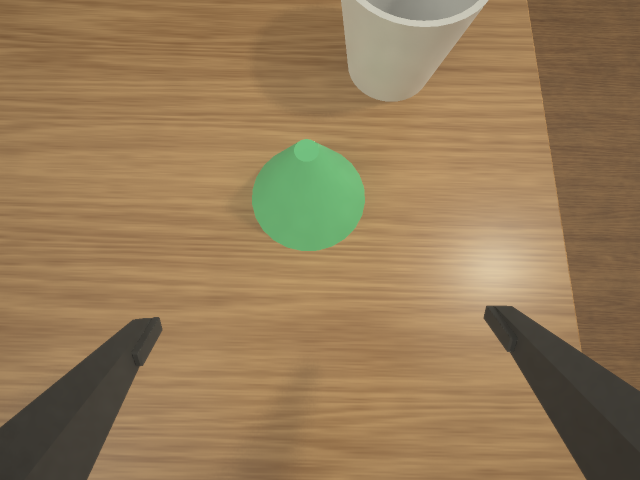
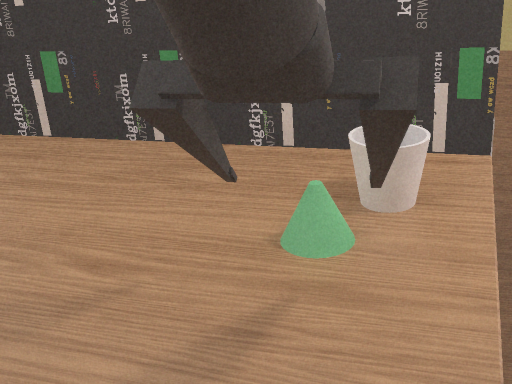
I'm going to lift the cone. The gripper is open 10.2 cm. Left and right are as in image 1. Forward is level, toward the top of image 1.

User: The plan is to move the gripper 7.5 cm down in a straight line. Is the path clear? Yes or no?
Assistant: Yes
